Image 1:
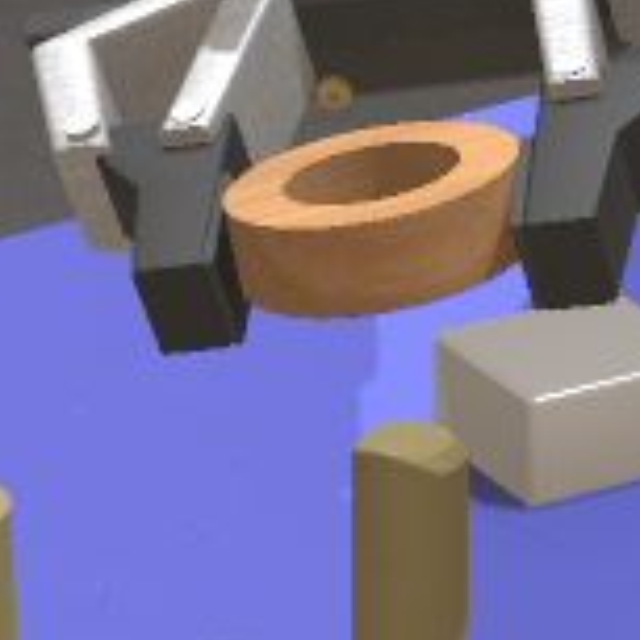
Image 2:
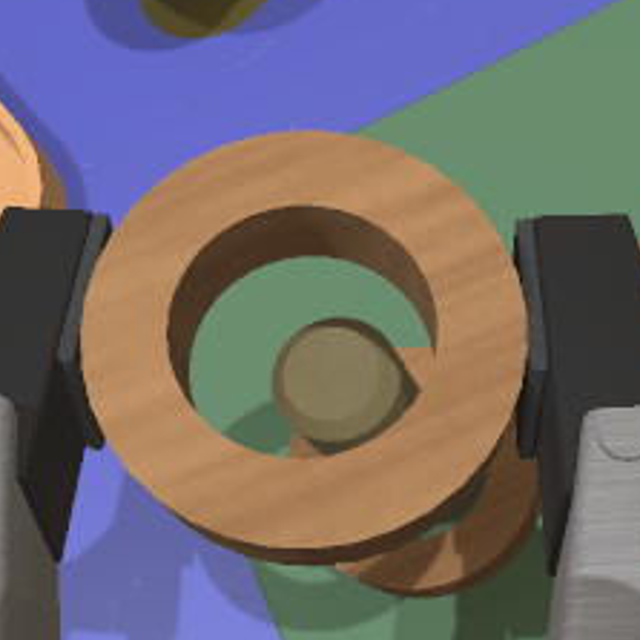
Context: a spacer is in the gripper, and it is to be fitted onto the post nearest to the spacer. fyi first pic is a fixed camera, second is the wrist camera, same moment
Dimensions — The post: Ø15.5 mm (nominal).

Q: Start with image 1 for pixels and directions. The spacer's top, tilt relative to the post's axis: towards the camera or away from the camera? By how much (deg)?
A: Away, 3°
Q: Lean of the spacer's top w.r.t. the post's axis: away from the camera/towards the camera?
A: Away
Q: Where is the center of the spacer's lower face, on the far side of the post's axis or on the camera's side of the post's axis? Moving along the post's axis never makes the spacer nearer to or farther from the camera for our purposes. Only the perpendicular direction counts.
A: Far side
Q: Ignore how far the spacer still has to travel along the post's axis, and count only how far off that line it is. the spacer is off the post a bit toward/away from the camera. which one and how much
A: away, 7.1 mm
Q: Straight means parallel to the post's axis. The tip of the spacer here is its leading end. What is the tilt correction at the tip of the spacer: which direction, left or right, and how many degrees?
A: Left, 11°
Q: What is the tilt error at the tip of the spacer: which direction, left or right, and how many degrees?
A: Right, 11°
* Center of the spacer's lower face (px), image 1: (389, 261)
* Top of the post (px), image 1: (409, 439)
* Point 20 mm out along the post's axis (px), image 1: (409, 300)
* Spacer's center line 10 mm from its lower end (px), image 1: (375, 191)
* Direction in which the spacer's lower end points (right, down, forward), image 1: [0.15, 0.93, 0.33]
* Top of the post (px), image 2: (330, 373)
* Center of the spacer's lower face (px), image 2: (311, 368)
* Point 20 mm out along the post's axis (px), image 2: (283, 316)
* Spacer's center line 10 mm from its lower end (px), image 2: (303, 336)
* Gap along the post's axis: 22.5 mm
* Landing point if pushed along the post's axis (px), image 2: (362, 425)
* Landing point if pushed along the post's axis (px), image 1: (390, 417)
